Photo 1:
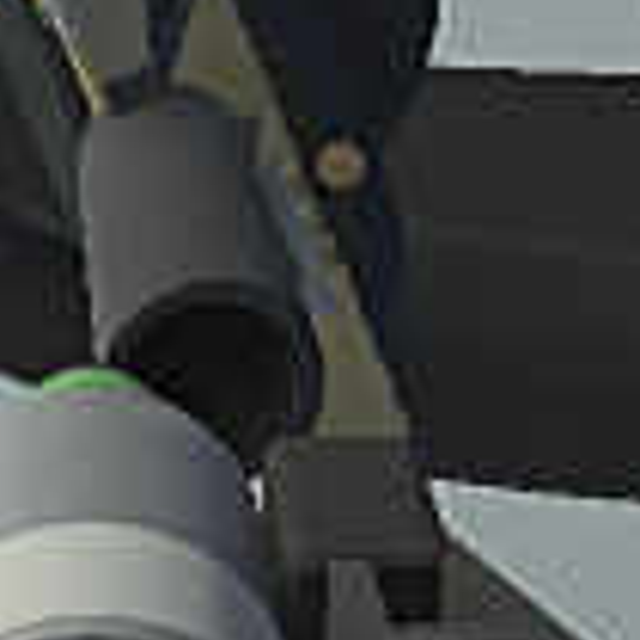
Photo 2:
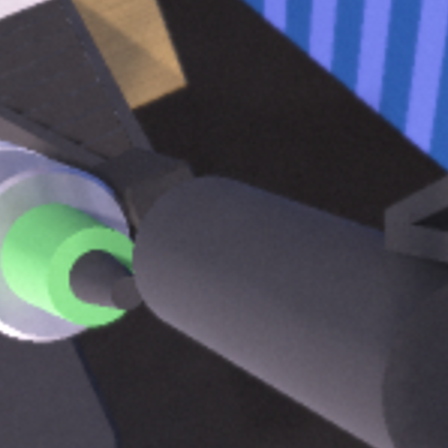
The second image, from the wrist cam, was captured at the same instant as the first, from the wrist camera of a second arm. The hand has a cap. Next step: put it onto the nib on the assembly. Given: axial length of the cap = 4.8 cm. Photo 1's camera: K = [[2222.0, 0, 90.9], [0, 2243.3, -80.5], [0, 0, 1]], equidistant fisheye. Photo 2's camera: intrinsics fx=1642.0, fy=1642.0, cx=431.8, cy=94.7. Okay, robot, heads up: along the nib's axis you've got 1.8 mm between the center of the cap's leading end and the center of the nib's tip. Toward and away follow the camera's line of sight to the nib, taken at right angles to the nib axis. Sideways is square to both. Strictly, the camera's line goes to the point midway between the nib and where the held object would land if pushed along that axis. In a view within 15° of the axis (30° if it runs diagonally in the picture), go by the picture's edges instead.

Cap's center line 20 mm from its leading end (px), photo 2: (298, 296)
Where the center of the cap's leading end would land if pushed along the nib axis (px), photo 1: (214, 397)
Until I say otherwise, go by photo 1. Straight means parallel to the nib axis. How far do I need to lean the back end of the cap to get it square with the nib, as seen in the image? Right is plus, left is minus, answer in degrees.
2°
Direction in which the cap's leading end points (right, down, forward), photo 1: [0.03, 0.18, -0.98]
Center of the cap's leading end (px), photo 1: (213, 386)
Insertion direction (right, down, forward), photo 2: [-0.52, -0.08, 0.85]
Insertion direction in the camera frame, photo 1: [0.00, 0.18, -0.98]
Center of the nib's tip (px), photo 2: (127, 293)
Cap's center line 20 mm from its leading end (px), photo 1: (189, 278)
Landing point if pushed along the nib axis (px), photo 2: (198, 250)
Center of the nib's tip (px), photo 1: (91, 387)
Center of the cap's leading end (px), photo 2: (206, 253)
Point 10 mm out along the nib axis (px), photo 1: (91, 329)
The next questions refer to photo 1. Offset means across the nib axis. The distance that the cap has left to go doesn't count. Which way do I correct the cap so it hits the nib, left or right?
left
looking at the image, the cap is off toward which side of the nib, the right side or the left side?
the right side
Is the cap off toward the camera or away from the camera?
away from the camera
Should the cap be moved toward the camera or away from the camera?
toward the camera
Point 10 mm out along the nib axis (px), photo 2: (170, 314)
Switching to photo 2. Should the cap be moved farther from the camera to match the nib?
No
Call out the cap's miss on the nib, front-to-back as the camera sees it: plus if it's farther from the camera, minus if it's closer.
+4.5 mm
